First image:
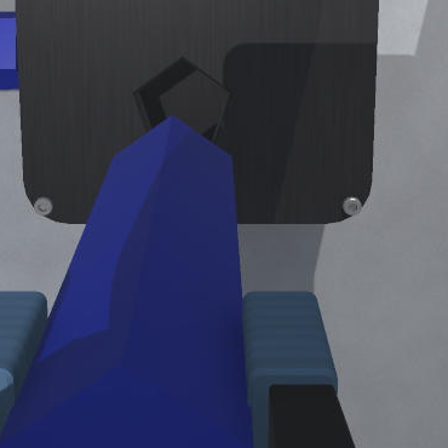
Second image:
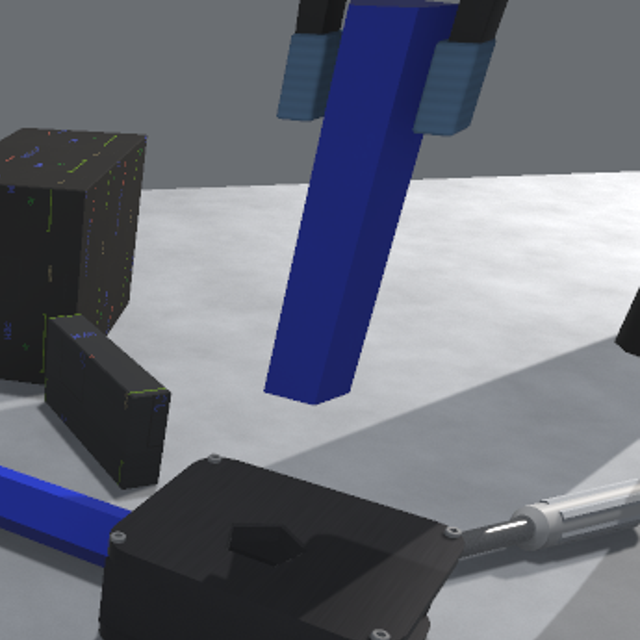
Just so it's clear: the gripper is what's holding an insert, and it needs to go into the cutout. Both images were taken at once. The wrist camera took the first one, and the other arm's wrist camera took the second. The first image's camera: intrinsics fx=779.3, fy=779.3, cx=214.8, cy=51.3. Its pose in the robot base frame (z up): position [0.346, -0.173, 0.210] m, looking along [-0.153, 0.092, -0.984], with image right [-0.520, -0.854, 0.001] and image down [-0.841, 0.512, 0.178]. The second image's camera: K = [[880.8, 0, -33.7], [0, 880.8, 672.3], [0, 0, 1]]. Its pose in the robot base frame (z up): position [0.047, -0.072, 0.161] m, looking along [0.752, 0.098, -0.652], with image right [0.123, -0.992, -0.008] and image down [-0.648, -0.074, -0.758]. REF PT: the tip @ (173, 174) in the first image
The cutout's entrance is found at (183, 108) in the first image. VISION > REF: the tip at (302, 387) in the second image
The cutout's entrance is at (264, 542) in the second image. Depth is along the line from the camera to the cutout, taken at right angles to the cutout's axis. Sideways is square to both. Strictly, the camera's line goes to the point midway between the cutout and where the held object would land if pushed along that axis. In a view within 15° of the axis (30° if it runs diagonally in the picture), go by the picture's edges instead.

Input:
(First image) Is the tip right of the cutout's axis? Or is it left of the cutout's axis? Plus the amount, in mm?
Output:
0.0 mm
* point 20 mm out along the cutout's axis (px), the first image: (179, 128)
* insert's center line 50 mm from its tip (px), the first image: (155, 290)
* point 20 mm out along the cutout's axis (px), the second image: (278, 487)
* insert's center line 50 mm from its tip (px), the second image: (350, 195)
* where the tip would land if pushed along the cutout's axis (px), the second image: (264, 542)
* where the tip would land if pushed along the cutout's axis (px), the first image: (183, 110)
